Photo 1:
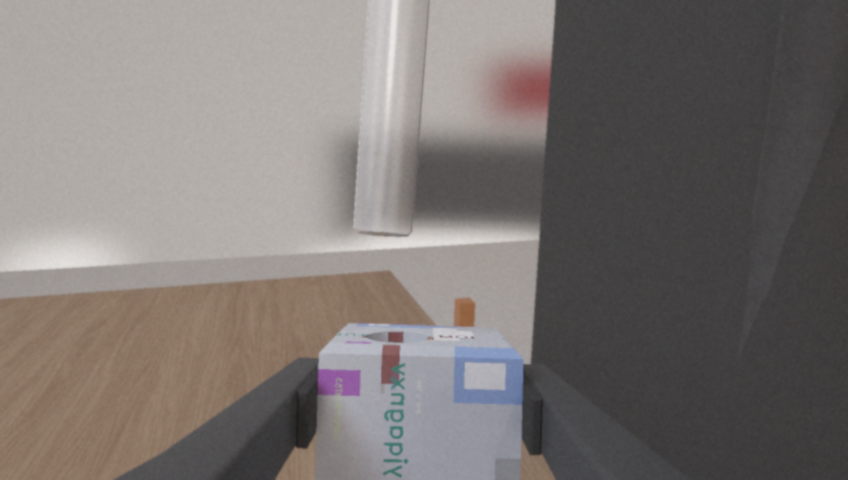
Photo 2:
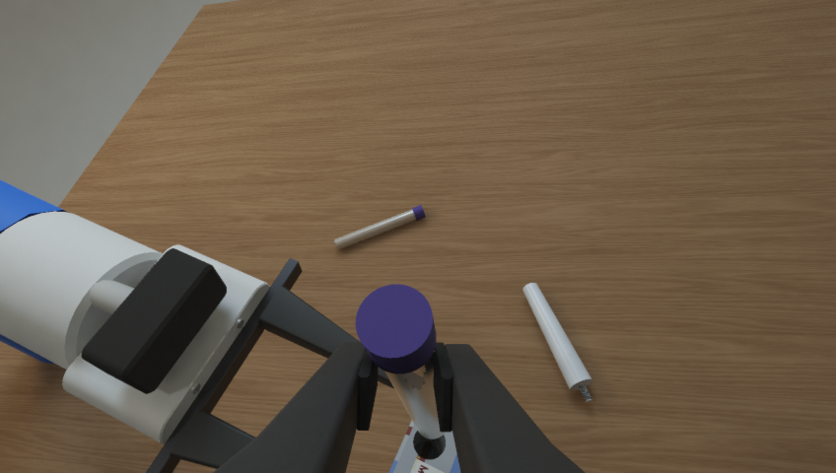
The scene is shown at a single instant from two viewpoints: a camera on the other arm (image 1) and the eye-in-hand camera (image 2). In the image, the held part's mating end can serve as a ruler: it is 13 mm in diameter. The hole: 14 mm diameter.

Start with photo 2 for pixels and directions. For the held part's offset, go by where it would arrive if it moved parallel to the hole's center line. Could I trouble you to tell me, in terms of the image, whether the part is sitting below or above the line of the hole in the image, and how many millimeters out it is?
Above, 4.1 mm
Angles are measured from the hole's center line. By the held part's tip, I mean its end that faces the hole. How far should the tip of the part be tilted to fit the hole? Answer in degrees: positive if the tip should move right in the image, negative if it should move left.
-7.0°
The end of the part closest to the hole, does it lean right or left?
It leans right.
